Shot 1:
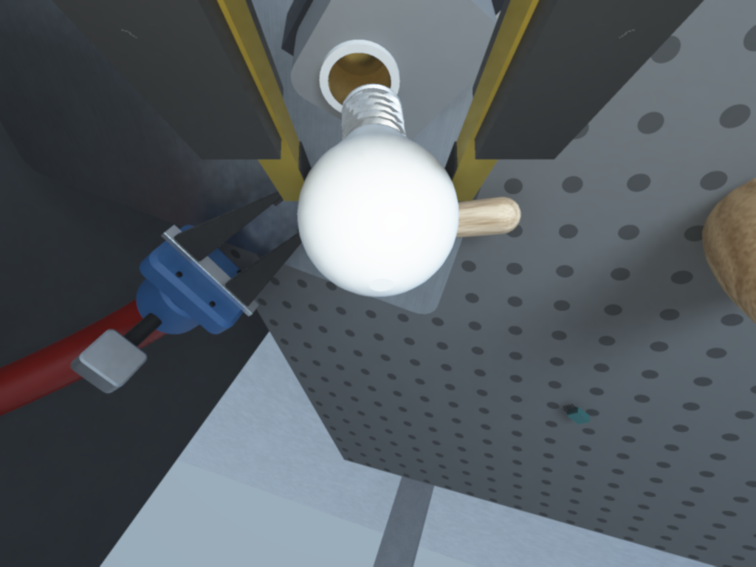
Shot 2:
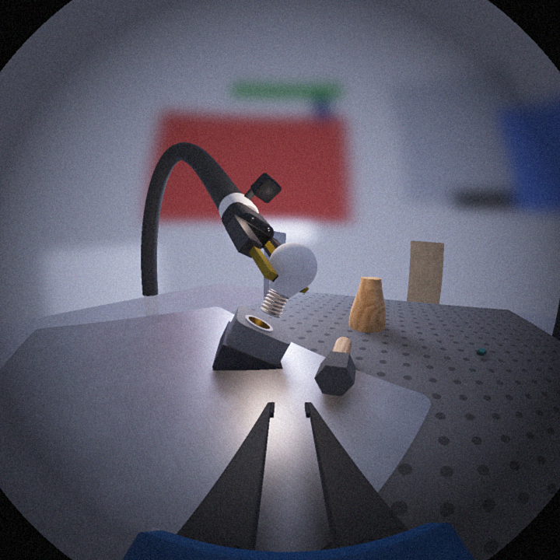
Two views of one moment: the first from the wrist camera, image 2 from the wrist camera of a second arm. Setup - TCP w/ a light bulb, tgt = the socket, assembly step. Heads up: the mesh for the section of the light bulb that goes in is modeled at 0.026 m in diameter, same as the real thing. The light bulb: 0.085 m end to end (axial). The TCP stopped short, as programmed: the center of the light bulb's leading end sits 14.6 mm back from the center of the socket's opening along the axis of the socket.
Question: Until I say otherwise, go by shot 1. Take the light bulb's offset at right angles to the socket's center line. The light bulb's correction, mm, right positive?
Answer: -5.4 mm
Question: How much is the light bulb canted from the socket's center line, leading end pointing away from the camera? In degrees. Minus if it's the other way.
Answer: 2.5
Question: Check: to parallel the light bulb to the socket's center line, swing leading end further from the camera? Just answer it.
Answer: No
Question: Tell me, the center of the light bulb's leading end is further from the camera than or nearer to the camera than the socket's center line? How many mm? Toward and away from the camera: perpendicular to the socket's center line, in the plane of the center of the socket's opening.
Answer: Further, 2.2 mm
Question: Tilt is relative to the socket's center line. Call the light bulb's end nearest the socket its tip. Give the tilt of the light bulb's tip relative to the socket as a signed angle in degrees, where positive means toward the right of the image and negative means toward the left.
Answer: -1.5°
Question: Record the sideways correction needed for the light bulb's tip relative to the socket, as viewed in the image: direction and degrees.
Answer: Right, 1.5°
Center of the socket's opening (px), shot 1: (359, 83)
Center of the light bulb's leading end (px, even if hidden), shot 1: (372, 110)
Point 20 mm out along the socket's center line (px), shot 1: (359, 114)
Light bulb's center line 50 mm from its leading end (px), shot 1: (377, 199)
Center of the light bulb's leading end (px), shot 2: (269, 313)
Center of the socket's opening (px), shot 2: (259, 322)
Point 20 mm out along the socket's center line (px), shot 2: (267, 307)
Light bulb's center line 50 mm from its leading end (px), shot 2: (289, 273)
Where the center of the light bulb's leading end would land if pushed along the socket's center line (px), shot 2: (263, 324)
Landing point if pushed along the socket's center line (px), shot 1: (372, 88)
